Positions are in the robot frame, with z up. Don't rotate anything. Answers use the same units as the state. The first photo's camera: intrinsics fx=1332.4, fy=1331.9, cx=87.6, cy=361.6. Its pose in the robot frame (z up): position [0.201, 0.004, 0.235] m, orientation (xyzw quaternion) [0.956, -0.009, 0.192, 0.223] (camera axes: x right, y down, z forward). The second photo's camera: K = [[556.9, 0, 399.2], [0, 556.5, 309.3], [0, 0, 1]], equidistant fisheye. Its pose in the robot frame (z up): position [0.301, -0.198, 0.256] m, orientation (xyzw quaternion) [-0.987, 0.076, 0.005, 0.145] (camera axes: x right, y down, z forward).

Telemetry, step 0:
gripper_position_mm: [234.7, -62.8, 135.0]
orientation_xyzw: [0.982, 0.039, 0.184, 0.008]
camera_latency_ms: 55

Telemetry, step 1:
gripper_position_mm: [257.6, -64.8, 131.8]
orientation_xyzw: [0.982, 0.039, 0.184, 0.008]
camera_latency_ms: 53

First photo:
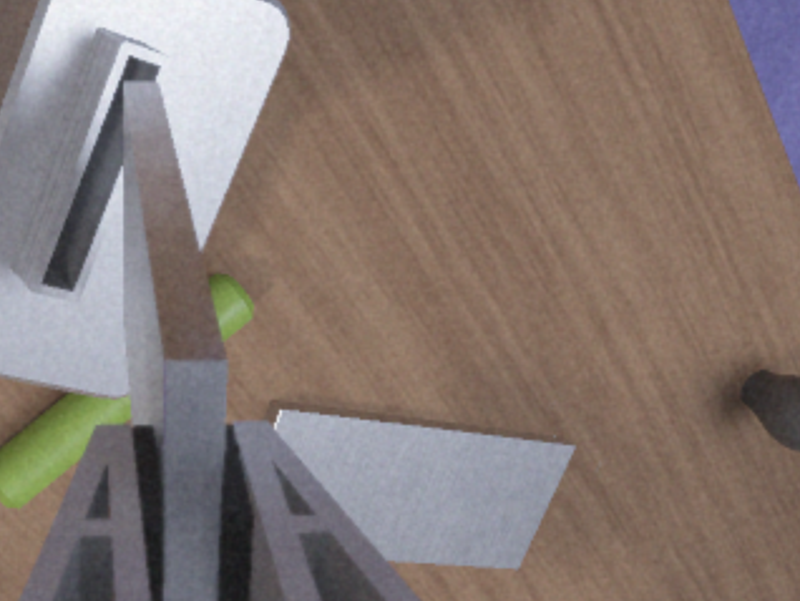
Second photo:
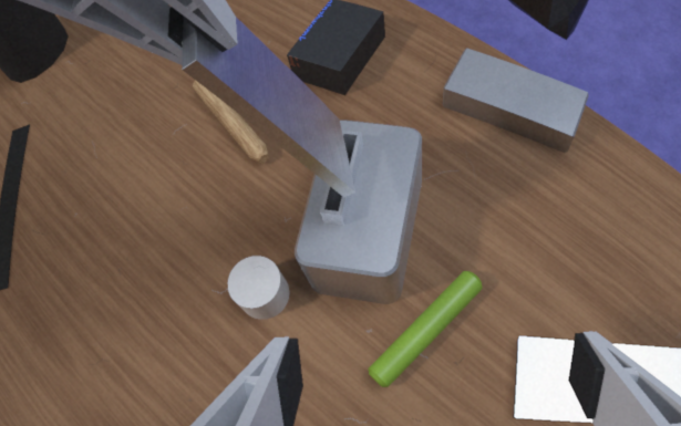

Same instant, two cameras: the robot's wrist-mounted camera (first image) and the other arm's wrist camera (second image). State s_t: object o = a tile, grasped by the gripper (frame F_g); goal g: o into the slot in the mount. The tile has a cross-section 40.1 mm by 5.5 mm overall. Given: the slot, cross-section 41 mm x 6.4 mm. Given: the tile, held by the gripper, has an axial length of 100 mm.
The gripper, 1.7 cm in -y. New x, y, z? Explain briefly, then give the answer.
Now at [257.6, -64.8, 131.8]
Move by [0.0, -17.0, 0.0]
x: 257.6 + 0.0 = 257.6
y: -64.8 - 17.0 = -81.8
z: 131.8 + 0.0 = 131.8
Final answer: [257.6, -81.8, 131.8]
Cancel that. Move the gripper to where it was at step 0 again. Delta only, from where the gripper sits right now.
[-22.9, 2.0, 3.2]
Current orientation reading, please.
[0.982, 0.039, 0.184, 0.008]
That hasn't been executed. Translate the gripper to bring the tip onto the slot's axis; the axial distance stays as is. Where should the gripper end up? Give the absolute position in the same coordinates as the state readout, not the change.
[255.8, -64.1, 131.8]
